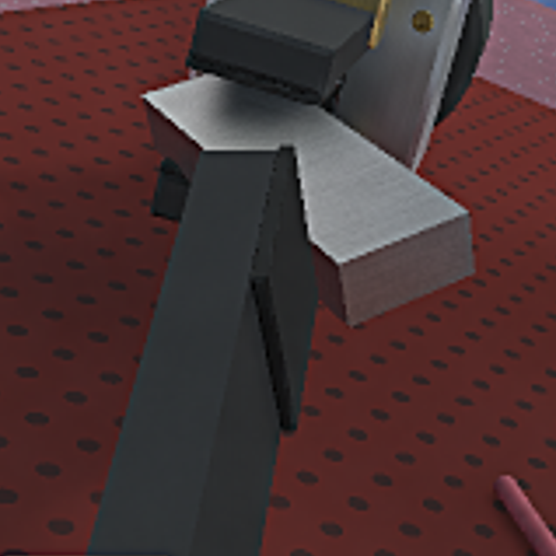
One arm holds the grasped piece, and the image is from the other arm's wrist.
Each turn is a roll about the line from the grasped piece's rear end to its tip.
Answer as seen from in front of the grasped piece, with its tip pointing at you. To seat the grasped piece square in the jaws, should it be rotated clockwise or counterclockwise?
clockwise
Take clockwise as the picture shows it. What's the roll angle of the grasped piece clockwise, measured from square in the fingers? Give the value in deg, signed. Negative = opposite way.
-26
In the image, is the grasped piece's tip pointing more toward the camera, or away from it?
toward
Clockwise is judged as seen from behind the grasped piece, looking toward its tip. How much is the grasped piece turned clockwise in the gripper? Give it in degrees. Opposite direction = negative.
26
